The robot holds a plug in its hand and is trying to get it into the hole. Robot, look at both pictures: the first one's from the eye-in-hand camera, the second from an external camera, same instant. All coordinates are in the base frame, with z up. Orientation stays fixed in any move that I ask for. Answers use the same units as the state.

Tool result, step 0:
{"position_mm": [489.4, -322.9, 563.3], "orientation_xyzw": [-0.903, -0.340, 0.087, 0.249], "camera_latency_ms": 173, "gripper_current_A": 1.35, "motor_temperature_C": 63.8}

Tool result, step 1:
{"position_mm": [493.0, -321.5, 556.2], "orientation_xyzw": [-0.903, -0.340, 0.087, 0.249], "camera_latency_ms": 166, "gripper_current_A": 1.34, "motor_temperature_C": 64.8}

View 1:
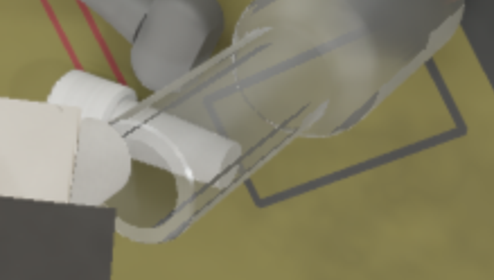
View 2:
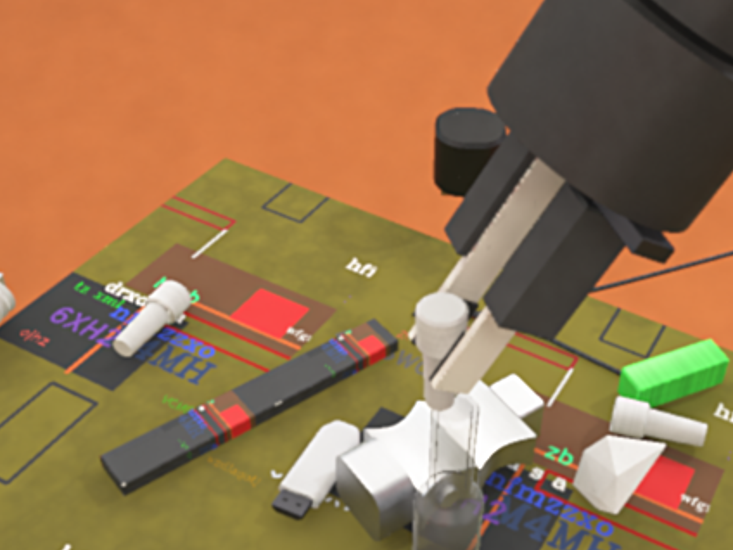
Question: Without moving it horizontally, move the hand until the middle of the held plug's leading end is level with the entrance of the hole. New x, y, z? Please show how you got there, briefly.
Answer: Now at [493.0, -321.5, 556.2]
Move by [0.0, 0.0, -2.5]
x: 493.0 + 0.0 = 493.0
y: -321.5 + 0.0 = -321.5
z: 556.2 - 2.5 = 553.7
Answer: [493.0, -321.5, 553.7]
